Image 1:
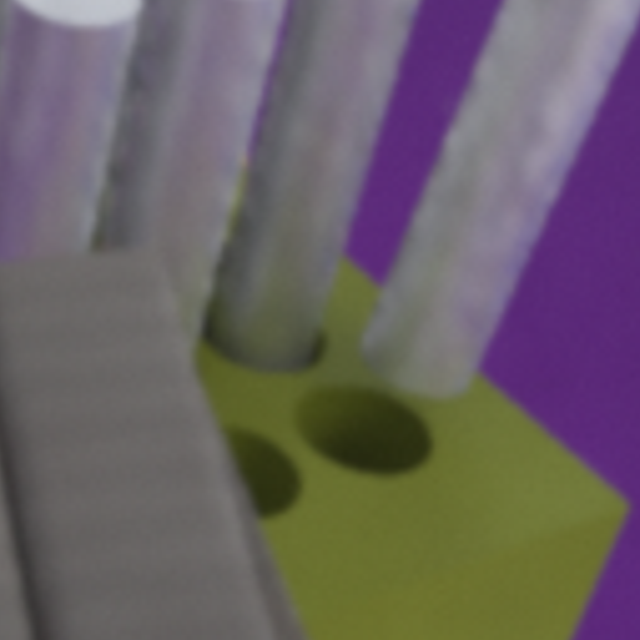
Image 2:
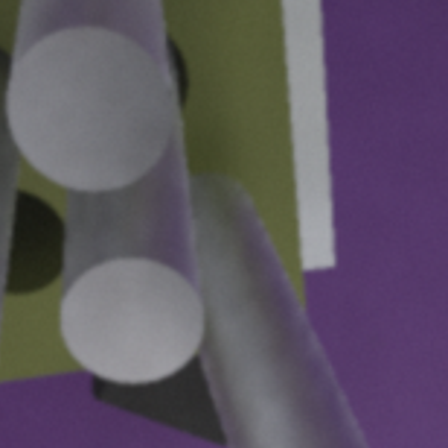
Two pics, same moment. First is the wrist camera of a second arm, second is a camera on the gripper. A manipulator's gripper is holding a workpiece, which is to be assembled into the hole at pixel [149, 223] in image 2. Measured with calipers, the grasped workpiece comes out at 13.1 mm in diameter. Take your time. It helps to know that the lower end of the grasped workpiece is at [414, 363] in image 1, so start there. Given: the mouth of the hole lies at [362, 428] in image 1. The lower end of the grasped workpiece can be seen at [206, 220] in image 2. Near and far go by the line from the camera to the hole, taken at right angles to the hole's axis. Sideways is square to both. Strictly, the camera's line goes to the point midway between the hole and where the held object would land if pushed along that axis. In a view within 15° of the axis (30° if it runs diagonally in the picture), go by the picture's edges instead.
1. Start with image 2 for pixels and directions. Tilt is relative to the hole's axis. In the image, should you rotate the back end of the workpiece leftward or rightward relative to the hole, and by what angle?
Leftward, 6.8°

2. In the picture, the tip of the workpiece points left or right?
left

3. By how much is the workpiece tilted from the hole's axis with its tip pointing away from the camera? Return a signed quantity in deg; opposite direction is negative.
+0.6

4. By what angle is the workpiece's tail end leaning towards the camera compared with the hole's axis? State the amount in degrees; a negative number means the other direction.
+0.6

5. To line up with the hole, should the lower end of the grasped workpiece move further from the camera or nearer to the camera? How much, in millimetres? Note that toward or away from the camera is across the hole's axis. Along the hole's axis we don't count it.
Further, 3 mm

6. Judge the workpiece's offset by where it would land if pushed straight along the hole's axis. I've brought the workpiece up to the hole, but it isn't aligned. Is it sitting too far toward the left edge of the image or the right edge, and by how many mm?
The right edge, 8 mm

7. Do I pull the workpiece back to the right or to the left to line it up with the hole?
left
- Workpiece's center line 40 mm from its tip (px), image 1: [542, 71]
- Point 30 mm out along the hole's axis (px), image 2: [156, 344]
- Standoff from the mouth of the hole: 6 mm
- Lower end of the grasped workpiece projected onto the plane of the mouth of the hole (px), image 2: [204, 199]
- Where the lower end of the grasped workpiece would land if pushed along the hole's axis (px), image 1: [401, 400]
